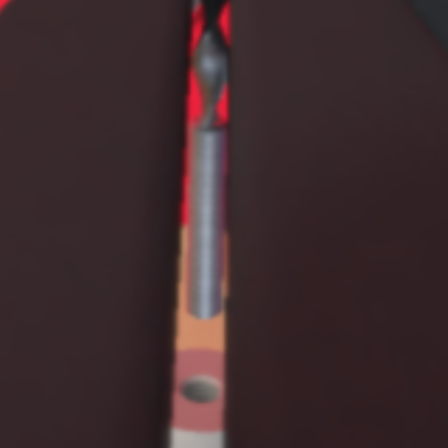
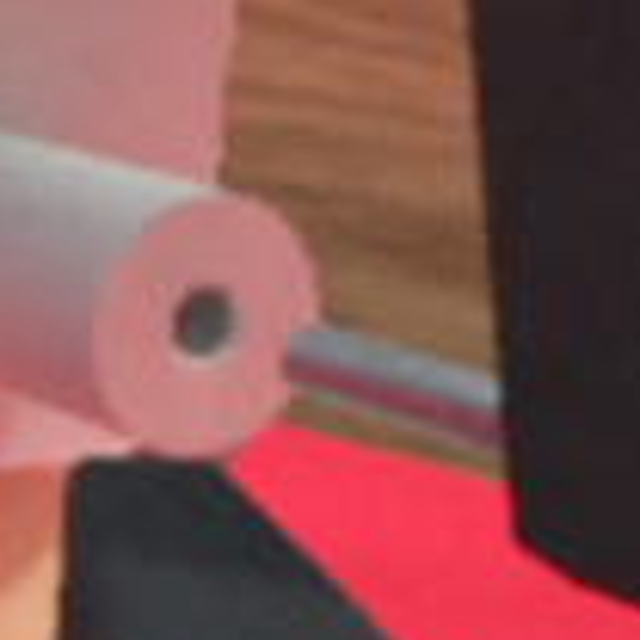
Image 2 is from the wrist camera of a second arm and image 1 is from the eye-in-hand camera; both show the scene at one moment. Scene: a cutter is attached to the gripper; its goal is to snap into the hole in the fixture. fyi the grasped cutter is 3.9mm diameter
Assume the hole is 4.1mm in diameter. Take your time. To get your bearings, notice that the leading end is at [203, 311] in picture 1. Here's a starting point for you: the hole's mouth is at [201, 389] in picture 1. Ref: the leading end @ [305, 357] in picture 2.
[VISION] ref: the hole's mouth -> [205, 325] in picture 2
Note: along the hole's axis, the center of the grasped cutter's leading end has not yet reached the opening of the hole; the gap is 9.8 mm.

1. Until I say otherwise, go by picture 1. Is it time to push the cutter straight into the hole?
Yes. It's lined up and straight, so guide it straight in.
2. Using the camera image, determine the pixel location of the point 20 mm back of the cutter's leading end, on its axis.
[208, 144]
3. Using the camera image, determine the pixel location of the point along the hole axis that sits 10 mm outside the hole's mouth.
[203, 310]
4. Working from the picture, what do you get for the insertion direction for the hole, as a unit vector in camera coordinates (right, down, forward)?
[-0.02, 0.92, 0.38]
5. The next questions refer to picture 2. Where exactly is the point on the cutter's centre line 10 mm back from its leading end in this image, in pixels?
[416, 392]
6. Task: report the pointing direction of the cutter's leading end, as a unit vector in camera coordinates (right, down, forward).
[-0.44, -0.23, 0.87]
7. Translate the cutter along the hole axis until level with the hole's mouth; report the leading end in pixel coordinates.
[205, 325]
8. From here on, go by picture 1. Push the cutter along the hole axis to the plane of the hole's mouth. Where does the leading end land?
[201, 389]
